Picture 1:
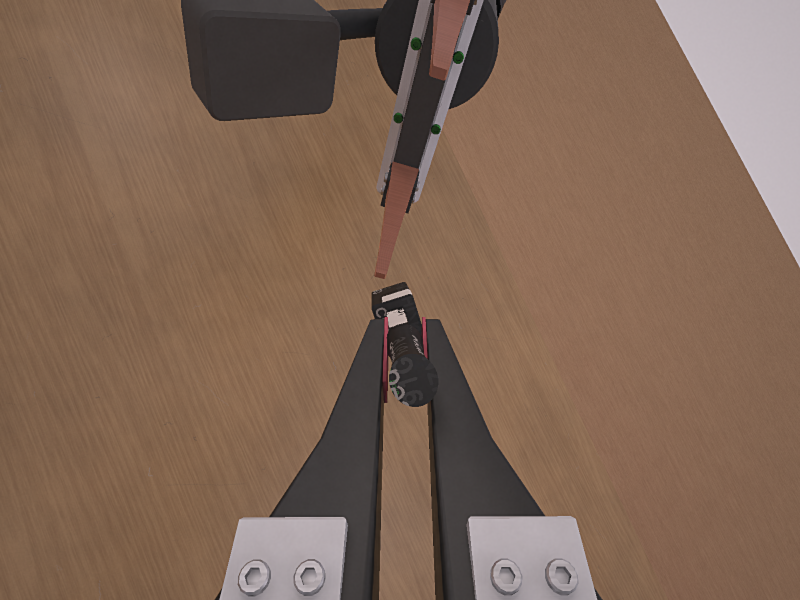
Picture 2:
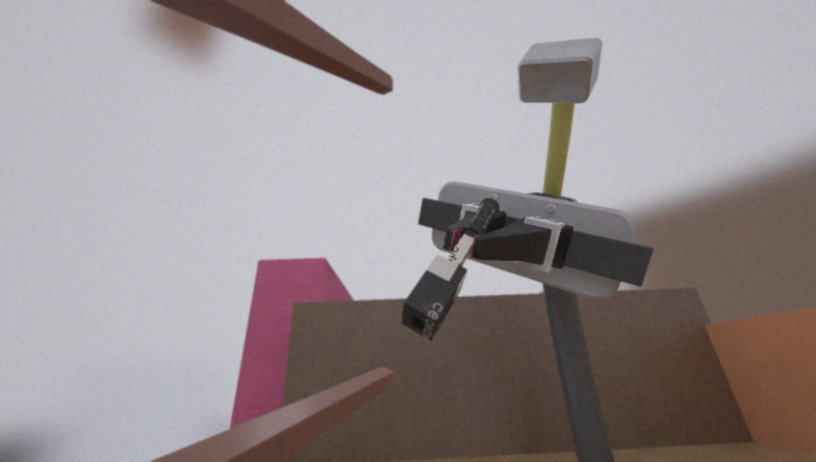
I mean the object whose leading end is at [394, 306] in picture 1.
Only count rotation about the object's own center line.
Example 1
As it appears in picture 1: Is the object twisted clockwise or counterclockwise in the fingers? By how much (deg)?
Counterclockwise, 17 degrees
